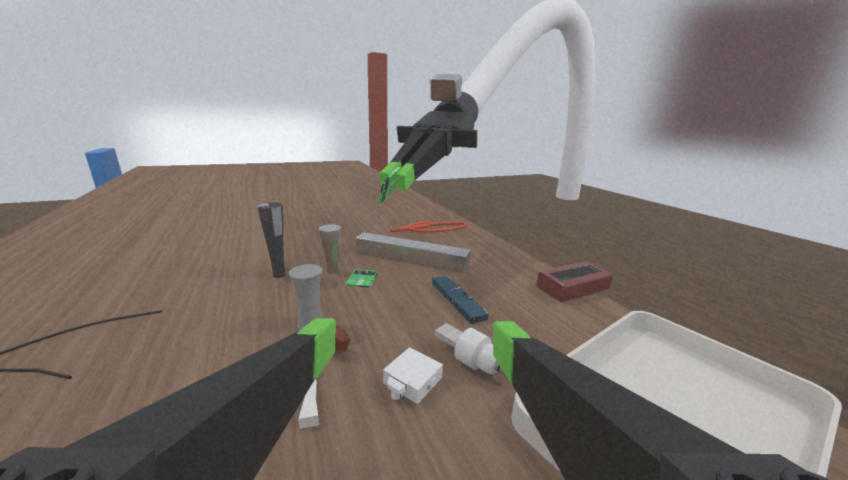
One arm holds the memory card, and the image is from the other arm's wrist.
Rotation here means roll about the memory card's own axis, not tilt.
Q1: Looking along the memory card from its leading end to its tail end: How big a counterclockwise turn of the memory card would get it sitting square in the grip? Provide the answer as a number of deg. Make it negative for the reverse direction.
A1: 19.8
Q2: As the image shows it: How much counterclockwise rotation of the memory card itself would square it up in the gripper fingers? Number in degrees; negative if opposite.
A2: 19.8
